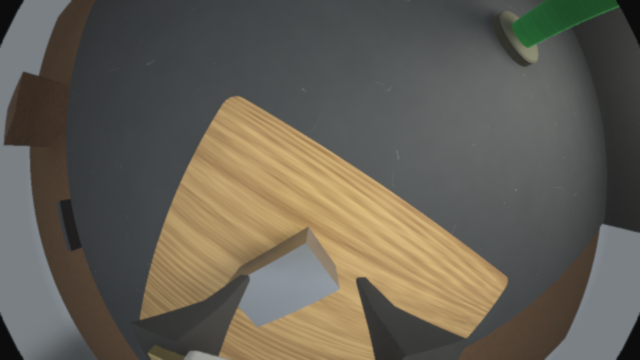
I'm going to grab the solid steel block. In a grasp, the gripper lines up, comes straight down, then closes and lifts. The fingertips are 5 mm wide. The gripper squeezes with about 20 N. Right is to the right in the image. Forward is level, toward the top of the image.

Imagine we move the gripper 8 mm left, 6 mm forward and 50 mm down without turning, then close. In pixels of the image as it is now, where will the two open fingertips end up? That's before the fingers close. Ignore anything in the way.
(256, 244) and (336, 246)

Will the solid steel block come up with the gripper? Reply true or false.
false
